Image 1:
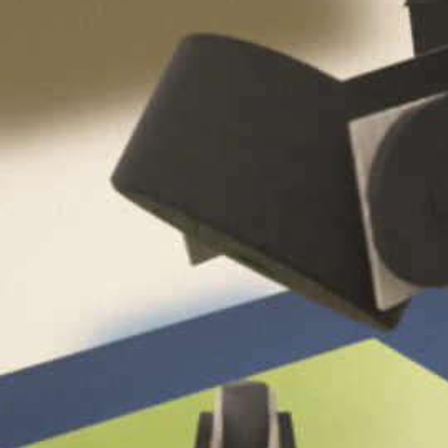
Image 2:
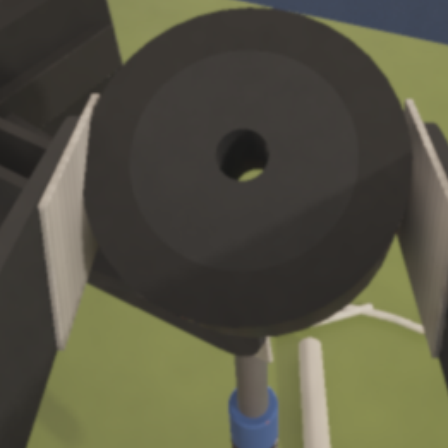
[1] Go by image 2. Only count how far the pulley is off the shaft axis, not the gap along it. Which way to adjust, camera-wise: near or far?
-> Far.
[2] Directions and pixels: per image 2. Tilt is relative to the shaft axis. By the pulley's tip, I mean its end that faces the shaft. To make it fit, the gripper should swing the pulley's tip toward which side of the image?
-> Left
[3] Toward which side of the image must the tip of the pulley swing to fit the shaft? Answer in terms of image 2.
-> Left
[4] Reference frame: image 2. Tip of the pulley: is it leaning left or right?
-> Right.
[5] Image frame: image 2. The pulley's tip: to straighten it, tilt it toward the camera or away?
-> Toward, by 29.7°.
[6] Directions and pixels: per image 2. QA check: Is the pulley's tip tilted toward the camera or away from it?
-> The tip is tilted 29.7° away from the camera.
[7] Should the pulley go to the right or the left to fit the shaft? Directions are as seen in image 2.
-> It should go to the left.
